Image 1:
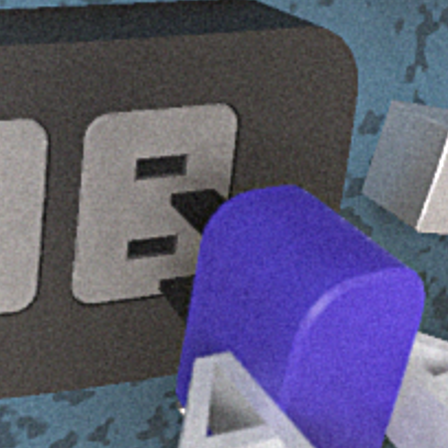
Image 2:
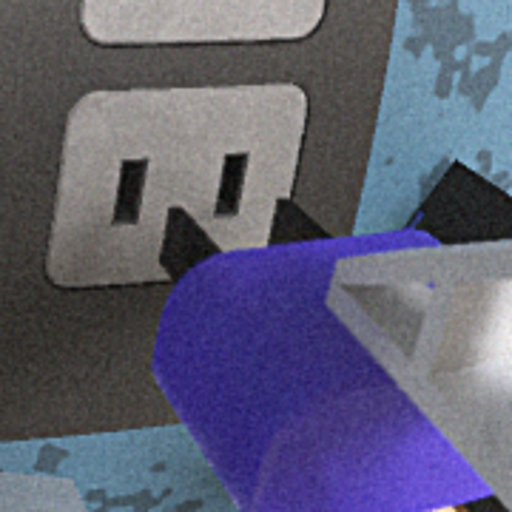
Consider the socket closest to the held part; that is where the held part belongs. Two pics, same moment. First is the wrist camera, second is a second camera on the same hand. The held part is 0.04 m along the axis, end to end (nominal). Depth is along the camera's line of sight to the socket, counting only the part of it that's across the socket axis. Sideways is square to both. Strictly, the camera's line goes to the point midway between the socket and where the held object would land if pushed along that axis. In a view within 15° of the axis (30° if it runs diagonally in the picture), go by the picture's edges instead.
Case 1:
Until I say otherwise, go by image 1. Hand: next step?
It's lined up and straight, so slide it straight in.

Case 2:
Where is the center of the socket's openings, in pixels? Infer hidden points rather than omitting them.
(157, 208)

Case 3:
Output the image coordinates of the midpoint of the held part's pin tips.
(185, 238)

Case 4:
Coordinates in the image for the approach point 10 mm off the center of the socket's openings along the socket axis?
(185, 237)

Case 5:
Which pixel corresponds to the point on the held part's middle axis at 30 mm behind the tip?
(295, 357)

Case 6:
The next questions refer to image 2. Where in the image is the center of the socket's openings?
(181, 189)

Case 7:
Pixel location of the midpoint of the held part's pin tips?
(223, 228)

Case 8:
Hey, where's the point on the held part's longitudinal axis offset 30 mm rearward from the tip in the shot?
(366, 382)

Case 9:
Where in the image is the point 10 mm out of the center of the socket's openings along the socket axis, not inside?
(218, 228)

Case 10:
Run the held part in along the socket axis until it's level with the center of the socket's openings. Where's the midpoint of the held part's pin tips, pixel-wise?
(184, 186)

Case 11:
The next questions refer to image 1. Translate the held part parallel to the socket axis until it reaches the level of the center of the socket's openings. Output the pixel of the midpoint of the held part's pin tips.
(155, 206)

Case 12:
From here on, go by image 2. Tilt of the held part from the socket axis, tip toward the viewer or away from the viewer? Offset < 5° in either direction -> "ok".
ok
